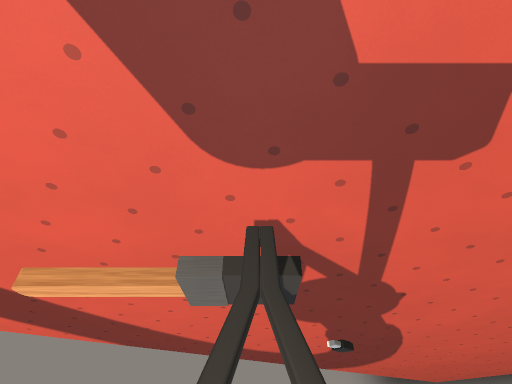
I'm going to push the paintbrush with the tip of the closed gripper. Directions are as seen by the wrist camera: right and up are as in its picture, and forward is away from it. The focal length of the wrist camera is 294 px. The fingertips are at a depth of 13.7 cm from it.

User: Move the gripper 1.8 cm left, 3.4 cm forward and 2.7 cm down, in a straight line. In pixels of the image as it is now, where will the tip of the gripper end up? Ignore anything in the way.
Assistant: [227, 271]

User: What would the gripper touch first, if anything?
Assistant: The paintbrush

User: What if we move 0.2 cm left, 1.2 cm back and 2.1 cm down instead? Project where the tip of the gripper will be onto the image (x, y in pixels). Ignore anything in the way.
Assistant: [256, 285]
